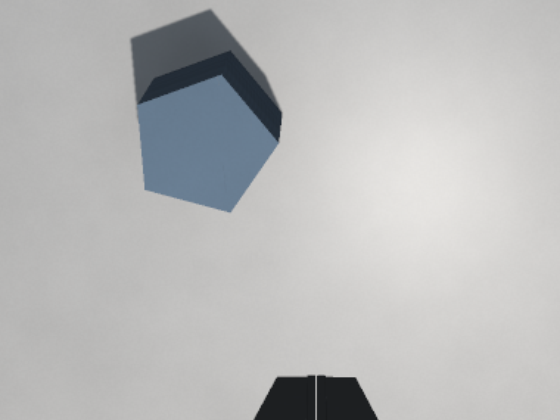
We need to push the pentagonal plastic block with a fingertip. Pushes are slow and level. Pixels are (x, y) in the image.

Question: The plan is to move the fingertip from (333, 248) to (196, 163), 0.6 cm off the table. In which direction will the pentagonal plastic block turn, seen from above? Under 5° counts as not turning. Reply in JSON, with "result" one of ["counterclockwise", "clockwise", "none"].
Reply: {"result": "clockwise"}
